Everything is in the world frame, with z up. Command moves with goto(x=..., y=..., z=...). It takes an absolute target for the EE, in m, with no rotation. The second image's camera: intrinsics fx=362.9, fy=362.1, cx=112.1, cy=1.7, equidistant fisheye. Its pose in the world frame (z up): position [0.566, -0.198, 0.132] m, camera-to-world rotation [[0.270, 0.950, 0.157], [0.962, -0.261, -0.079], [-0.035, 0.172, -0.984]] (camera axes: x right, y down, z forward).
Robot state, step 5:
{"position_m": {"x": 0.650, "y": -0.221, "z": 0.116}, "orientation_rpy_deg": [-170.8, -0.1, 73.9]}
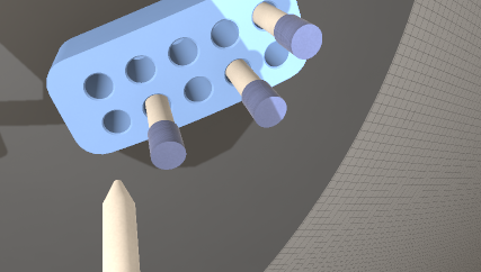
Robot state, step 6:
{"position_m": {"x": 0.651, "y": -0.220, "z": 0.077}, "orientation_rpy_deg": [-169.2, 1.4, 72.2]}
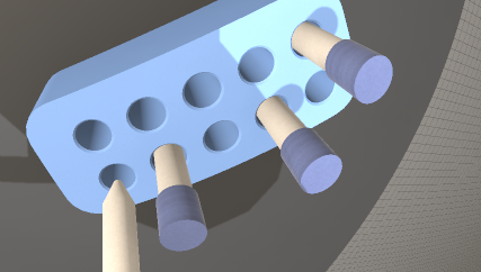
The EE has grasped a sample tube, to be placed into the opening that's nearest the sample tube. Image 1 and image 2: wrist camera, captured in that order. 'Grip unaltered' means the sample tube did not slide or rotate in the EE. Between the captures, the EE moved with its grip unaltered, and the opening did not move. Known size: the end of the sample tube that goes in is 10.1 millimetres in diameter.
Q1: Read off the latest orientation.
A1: [-169.2, 1.4, 72.2]
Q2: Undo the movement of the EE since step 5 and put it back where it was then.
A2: goto(x=0.650, y=-0.221, z=0.116)
